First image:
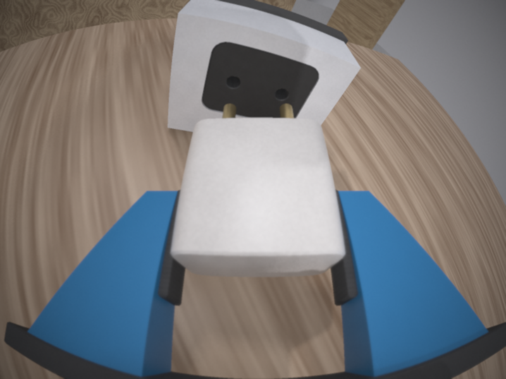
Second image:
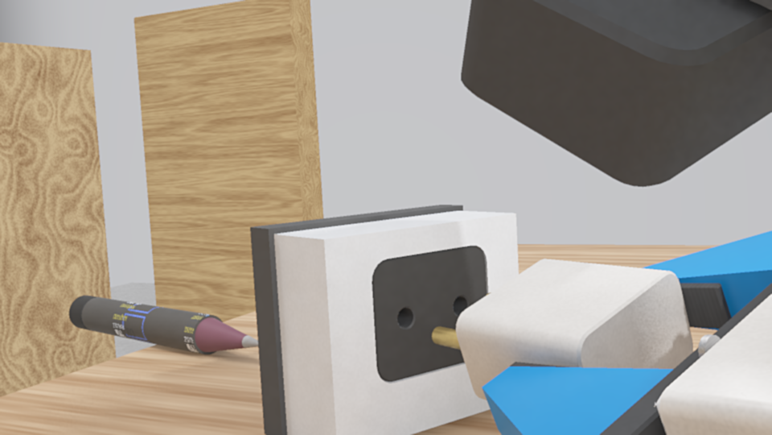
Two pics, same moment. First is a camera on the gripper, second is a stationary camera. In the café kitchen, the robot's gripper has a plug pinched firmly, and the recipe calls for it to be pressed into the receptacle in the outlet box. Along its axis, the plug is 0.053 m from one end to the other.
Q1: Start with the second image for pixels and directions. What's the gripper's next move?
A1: Roll the plug 18° clockwise, as seen from its back end. Then slide it straight in.
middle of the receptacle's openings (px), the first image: (258, 88)
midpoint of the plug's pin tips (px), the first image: (257, 107)
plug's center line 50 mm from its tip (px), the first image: (257, 255)
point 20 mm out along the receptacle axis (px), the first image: (258, 124)
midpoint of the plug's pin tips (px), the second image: (464, 317)
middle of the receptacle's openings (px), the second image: (434, 311)
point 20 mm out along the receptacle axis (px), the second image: (487, 321)
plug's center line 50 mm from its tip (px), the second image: (628, 348)
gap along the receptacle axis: 11.4 mm
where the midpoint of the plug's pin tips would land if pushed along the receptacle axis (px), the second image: (434, 311)
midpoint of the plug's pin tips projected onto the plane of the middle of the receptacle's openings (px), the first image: (257, 88)
